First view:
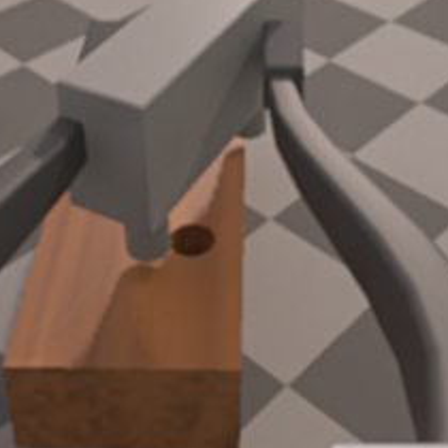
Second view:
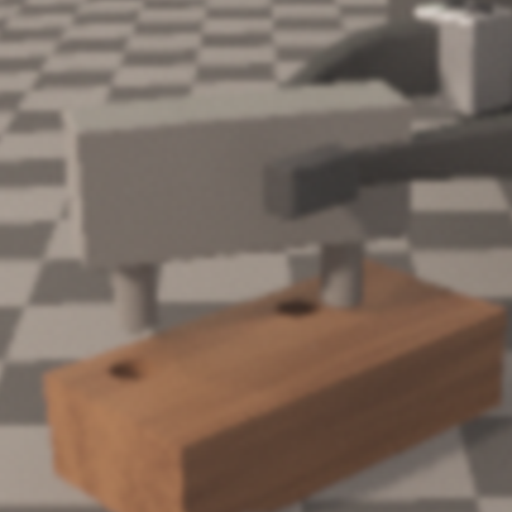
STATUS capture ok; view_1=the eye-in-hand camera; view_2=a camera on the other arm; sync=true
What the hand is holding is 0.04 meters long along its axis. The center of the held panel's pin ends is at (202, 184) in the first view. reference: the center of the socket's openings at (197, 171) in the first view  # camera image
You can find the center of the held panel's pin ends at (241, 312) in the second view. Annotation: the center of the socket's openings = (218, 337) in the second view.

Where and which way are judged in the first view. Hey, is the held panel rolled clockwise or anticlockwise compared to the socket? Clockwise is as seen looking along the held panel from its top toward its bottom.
Clockwise
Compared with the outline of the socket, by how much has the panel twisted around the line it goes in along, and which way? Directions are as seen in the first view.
Clockwise, 27°.
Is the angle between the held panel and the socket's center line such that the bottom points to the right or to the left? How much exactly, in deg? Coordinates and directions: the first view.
Right, 1°
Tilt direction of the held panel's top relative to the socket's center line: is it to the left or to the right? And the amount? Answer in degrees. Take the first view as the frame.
Left, 1°
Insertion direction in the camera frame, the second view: [0.06, 0.88, 0.47]
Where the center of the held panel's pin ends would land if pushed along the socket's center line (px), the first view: (202, 194)
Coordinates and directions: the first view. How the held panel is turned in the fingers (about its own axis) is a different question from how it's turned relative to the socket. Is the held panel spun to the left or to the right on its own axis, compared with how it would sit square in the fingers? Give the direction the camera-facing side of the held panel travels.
Left
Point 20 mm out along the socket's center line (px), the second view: (214, 234)
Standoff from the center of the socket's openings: 2.6 mm
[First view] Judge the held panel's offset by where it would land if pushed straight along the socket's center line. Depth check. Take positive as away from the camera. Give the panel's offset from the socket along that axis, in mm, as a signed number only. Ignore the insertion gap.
-7.0
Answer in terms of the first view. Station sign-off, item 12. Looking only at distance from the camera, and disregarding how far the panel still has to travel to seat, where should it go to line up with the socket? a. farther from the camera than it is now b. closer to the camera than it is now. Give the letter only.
a
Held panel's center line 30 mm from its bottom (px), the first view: (198, 55)
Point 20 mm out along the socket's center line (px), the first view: (196, 90)
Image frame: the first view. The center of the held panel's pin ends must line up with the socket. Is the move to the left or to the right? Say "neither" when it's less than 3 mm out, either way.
neither
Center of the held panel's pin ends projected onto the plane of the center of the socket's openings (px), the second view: (242, 325)
